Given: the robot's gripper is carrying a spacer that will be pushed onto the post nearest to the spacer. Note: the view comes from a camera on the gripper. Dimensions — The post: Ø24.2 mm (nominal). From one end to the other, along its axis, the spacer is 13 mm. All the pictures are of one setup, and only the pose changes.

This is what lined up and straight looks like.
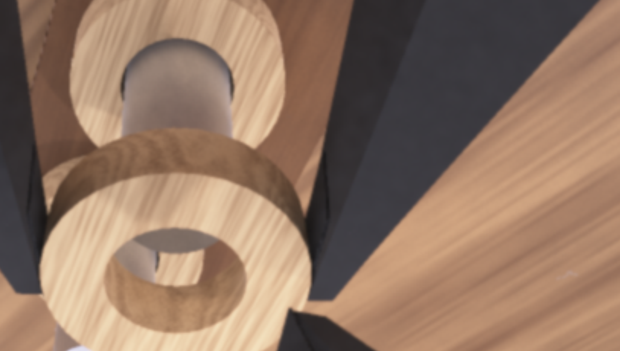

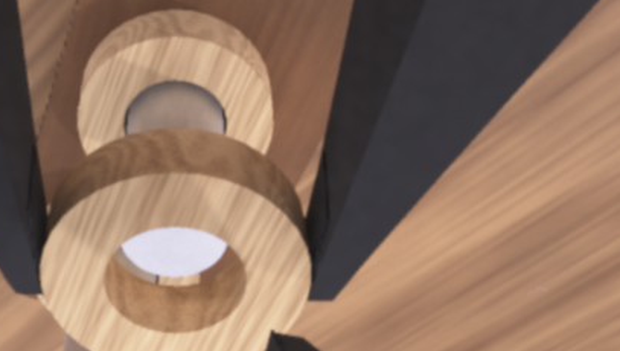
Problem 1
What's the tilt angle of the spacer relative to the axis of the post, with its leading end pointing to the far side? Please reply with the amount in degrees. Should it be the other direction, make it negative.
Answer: 0

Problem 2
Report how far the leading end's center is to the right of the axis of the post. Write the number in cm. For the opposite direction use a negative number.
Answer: +0.04
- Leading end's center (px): [175, 235]
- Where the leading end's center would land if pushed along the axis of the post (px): [176, 167]
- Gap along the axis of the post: 2.20 cm

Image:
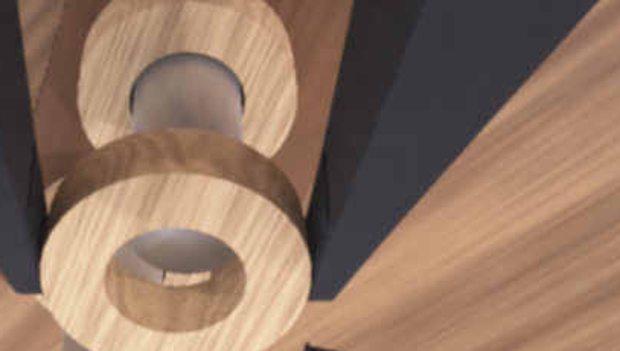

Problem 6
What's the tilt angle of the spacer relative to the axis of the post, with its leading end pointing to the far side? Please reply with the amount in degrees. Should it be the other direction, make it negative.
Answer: +1

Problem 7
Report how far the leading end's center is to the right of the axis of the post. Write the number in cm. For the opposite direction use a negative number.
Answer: -0.22
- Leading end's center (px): [175, 235]
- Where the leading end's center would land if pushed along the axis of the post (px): [175, 226]
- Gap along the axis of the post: 0.28 cm
